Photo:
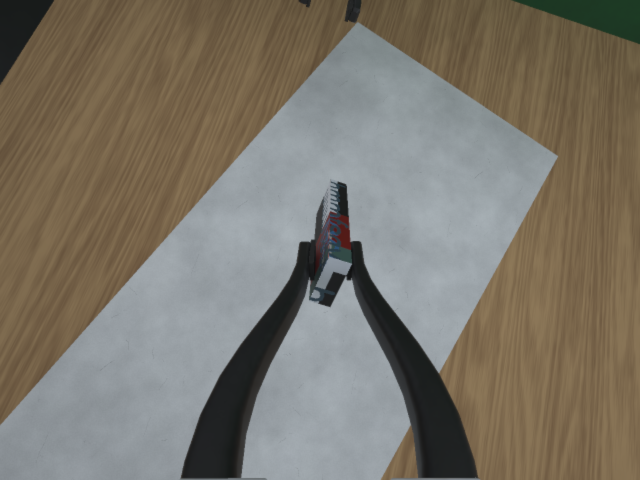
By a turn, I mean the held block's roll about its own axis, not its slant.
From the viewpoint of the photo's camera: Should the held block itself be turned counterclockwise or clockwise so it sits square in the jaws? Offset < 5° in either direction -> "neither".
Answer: Counterclockwise

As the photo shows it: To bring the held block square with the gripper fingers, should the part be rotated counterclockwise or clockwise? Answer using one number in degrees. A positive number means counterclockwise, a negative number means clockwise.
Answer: 21

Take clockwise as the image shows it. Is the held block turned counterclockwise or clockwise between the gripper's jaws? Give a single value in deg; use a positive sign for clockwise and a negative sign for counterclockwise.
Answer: 21

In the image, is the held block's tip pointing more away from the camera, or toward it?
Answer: Away
